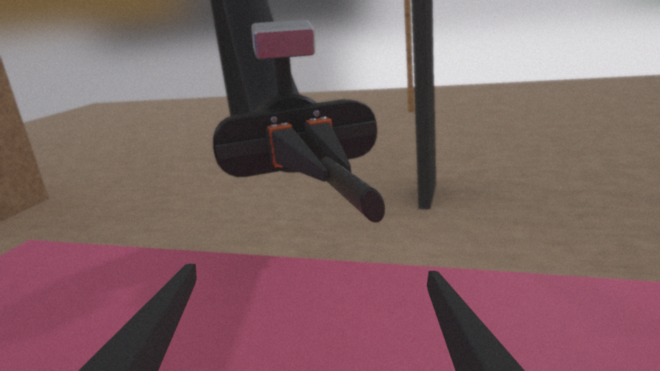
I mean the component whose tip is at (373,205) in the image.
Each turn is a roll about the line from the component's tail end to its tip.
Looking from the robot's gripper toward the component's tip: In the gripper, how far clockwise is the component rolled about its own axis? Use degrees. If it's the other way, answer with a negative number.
14.0
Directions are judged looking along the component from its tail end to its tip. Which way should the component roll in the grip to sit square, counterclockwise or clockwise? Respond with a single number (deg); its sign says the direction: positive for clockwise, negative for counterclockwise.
-14.0
